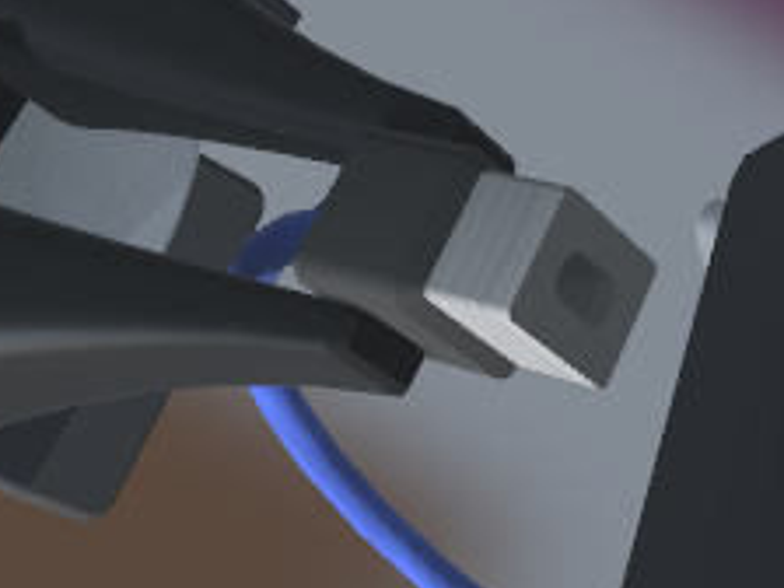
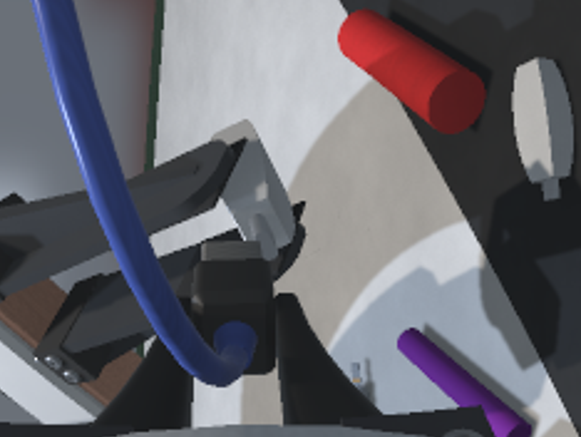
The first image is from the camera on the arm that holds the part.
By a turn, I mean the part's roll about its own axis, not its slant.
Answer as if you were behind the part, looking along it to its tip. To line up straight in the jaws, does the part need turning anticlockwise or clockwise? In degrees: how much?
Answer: Clockwise, 15°
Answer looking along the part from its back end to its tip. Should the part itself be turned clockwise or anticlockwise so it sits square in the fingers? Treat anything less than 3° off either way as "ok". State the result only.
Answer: Clockwise
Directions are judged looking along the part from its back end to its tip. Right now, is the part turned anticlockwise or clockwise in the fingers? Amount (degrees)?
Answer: Anticlockwise, 15°
